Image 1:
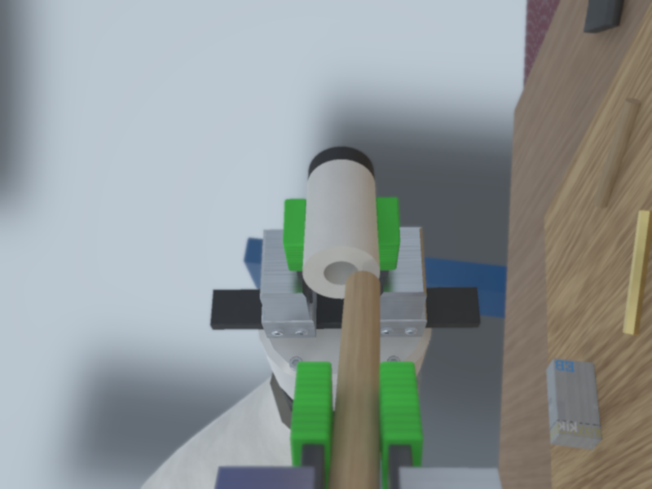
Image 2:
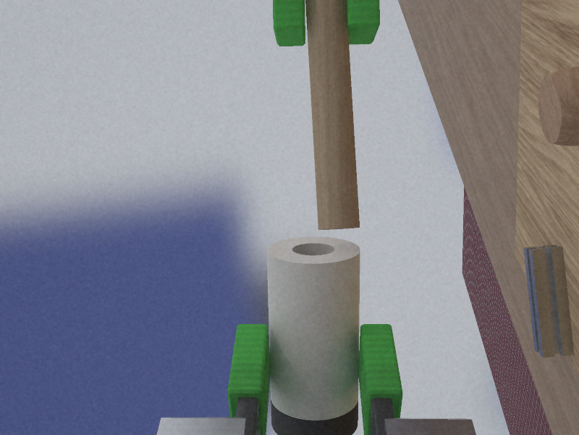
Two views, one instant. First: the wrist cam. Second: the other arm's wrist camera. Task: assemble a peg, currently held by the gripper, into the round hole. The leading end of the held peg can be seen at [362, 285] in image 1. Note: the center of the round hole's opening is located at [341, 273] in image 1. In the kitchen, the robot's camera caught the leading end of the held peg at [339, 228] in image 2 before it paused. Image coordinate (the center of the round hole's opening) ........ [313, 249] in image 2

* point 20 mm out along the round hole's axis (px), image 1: [341, 339]
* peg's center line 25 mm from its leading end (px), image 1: [359, 350]
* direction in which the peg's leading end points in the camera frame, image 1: [0.07, -0.48, 0.87]
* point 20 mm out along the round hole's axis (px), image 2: [312, 150]
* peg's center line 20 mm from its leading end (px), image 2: [333, 129]
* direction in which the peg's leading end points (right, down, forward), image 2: [0.05, 1.00, -0.05]
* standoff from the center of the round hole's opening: 0.0042 m
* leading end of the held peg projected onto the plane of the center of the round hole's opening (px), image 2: [338, 248]
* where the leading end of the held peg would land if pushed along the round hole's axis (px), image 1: [362, 272]
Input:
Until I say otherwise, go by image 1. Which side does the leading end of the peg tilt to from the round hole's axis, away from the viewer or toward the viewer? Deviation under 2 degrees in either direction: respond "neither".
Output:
away
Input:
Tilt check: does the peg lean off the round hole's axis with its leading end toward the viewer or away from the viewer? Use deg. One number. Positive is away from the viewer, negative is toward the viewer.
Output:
16
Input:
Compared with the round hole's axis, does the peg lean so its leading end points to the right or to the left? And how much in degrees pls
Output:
3 degrees right
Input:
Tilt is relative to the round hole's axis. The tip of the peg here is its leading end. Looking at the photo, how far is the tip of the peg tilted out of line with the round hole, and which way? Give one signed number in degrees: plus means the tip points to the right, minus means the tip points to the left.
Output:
3°
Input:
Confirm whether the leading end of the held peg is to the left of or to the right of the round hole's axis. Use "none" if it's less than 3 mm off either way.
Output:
right
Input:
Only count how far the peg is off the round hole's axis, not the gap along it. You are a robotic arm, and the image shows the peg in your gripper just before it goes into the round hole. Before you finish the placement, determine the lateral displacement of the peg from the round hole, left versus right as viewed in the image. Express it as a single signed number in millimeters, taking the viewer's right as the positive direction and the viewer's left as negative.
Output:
+5.2 mm
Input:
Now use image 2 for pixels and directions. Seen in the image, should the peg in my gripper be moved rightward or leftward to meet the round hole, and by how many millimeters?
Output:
Leftward, 5.2 mm
